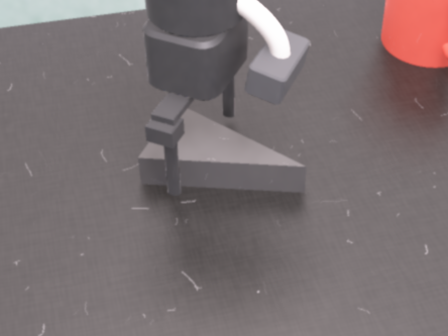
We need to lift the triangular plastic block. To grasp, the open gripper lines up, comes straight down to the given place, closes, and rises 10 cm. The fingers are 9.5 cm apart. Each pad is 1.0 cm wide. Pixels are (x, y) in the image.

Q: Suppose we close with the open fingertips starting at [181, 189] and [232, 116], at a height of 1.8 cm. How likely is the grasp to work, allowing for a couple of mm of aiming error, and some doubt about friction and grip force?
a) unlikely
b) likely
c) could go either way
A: b
